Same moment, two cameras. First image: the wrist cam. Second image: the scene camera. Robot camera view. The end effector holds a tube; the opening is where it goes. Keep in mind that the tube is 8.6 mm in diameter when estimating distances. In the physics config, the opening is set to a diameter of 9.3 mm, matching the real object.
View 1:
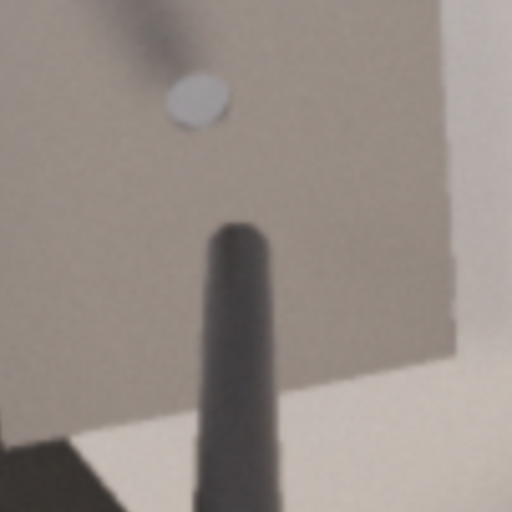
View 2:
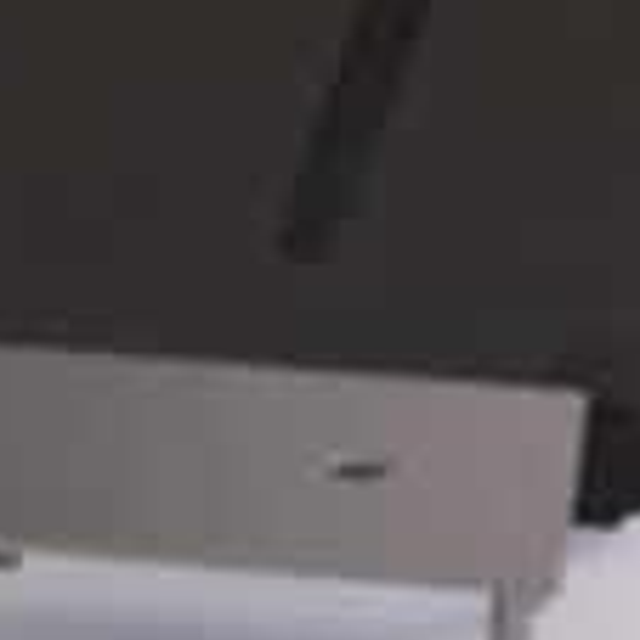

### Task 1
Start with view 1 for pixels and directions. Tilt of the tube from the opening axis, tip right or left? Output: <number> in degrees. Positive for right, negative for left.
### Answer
6

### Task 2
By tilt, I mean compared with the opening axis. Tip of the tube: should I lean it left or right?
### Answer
Left.

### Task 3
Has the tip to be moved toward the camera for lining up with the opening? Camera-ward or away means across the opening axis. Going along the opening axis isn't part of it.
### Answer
yes

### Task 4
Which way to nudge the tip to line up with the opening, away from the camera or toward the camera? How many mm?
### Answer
7.6 mm toward

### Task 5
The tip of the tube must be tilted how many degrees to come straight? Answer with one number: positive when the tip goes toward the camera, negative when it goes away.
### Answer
+17°

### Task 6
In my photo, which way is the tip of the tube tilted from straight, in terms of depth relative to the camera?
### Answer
Away from the camera

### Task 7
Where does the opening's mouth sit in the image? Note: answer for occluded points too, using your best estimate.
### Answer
[198, 103]

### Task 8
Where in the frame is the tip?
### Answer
[238, 253]

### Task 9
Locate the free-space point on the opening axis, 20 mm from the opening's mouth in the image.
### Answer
[225, 176]

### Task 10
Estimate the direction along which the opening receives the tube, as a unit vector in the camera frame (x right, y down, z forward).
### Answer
[-0.19, -0.49, 0.85]

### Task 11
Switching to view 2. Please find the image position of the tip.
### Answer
[306, 257]

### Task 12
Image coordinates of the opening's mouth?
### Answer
[356, 466]

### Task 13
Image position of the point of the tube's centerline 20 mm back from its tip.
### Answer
[359, 103]

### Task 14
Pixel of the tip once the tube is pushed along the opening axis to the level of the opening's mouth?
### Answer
[295, 460]

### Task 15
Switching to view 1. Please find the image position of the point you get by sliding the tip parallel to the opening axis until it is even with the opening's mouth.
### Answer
[202, 150]

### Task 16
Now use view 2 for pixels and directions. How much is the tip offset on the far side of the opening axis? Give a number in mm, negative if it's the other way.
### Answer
1.0

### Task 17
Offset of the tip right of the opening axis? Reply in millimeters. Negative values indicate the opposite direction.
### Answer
-7.8
